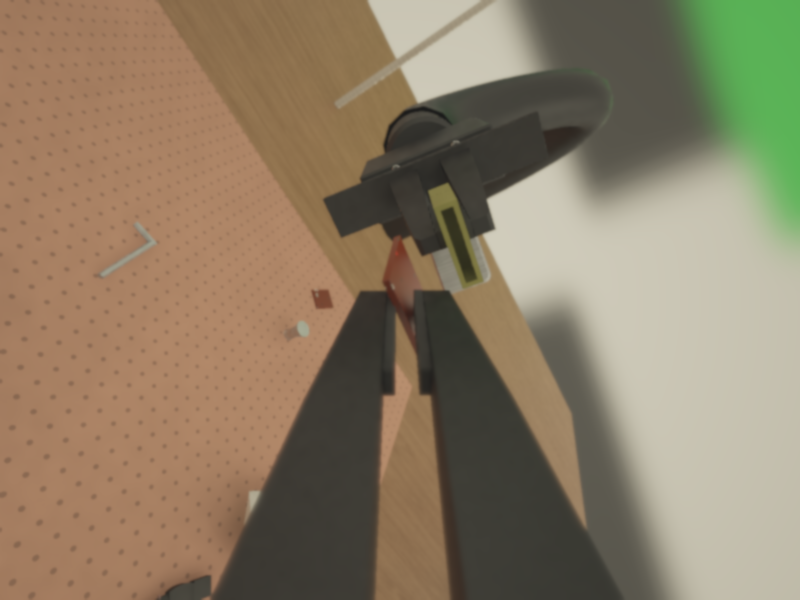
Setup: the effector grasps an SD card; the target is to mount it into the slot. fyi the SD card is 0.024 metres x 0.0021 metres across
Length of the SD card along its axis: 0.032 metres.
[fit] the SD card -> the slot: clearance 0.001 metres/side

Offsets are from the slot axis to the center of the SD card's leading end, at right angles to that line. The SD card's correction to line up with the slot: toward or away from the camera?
Toward
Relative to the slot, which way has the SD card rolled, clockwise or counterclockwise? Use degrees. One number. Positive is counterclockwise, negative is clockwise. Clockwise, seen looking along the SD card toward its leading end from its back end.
+1
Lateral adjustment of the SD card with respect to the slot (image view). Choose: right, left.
Right
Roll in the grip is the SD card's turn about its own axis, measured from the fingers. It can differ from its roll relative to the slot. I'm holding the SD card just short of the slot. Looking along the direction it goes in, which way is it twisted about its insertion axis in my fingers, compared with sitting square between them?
Counterclockwise
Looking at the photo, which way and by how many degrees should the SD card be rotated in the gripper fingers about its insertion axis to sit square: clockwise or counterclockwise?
clockwise, 22°
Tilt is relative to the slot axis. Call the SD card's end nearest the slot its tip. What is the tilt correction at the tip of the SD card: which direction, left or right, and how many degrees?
Left, 5°
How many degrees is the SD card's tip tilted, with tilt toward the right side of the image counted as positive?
5°
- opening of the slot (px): (459, 246)
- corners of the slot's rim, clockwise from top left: (440, 210), (453, 206), (477, 279), (466, 283)
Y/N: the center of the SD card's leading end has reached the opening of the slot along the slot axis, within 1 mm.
yes
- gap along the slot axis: 0 mm
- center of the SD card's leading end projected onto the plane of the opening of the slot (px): (411, 269)
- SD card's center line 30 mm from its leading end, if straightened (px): (414, 314)
